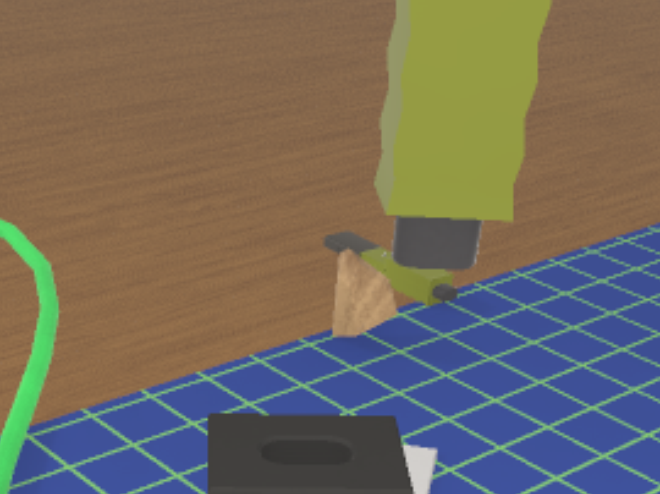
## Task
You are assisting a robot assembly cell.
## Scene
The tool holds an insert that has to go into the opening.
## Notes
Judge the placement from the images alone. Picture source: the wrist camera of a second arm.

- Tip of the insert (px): [433, 261]
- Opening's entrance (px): [306, 449]
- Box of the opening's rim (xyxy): [261, 436, 352, 462]
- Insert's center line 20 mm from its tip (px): [464, 33]
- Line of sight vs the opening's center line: 62°
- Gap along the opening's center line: 14.8 mm
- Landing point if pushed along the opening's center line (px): [416, 399]
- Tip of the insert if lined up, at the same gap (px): [314, 304]
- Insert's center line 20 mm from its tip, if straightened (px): [460, 34]
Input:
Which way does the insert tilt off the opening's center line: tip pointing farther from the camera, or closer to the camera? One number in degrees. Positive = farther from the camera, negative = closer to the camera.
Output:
-2
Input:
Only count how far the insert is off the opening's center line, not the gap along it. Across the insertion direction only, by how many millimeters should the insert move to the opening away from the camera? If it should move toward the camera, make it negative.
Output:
-13.3 mm
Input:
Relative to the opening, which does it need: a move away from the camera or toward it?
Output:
toward
